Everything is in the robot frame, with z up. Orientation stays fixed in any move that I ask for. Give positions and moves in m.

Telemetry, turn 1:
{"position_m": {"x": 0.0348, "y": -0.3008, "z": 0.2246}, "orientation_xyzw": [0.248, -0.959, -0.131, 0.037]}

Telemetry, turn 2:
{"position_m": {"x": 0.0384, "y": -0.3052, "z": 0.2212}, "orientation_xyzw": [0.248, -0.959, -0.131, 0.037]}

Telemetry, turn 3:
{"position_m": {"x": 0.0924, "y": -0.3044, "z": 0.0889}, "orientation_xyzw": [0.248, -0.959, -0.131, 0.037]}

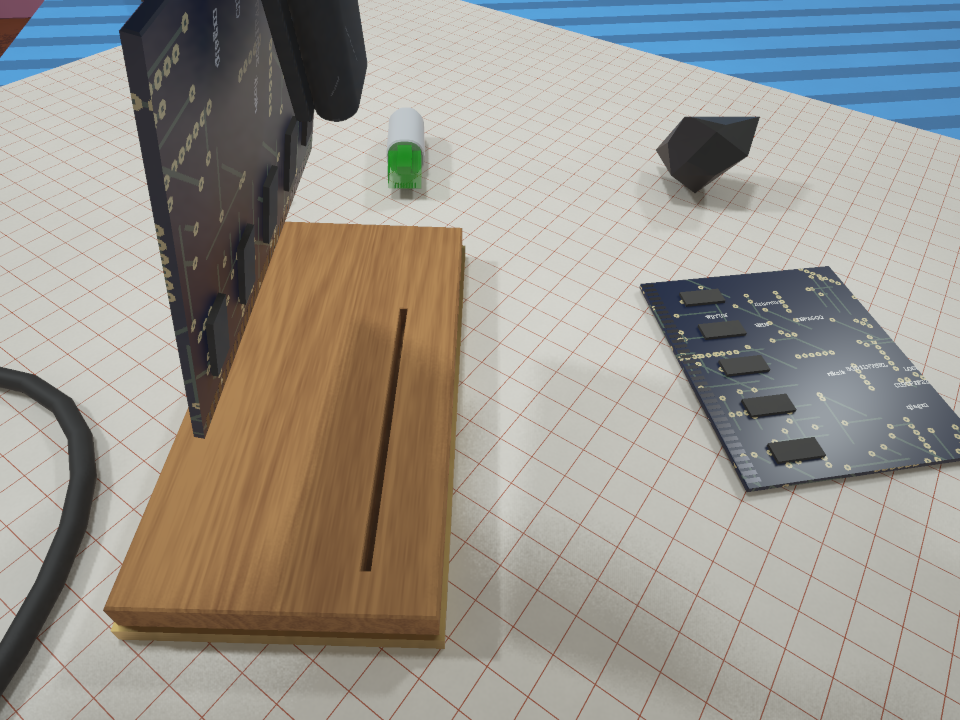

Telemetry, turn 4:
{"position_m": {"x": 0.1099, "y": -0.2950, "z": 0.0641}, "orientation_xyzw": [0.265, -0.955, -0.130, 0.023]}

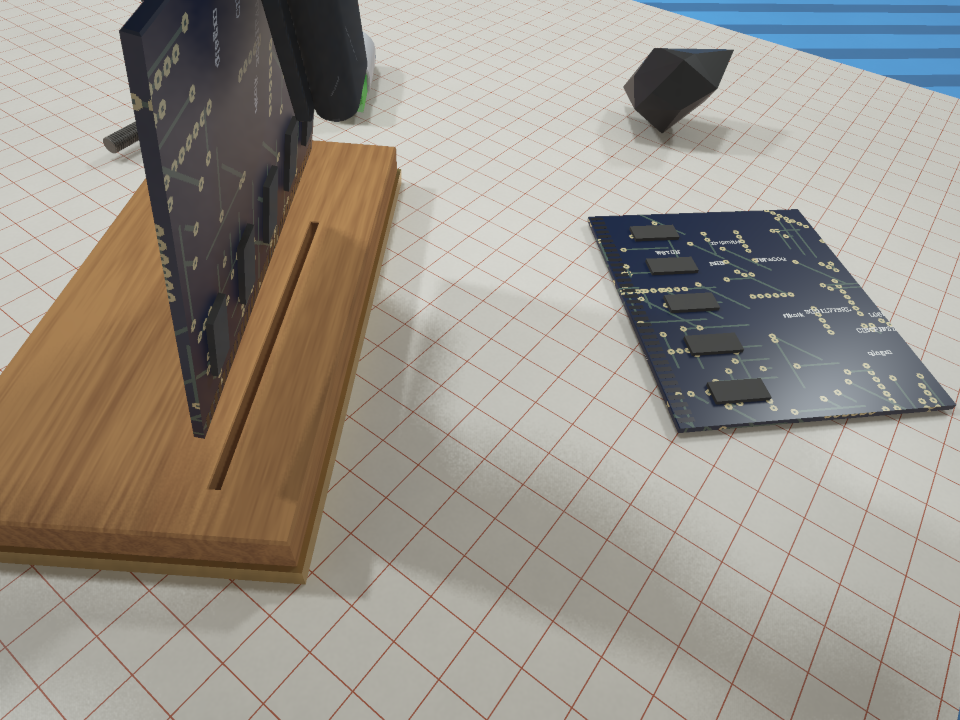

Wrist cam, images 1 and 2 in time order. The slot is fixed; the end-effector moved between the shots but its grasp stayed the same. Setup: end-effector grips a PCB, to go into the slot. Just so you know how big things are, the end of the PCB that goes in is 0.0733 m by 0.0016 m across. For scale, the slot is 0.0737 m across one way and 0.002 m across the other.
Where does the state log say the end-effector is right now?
{"x": 0.1099, "y": -0.2950, "z": 0.0641}
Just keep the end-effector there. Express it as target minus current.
{"x": 0.0000, "y": 0.0000, "z": 0.0000}
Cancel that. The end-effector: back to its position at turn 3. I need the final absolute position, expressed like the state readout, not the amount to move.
{"x": 0.0924, "y": -0.3044, "z": 0.0889}
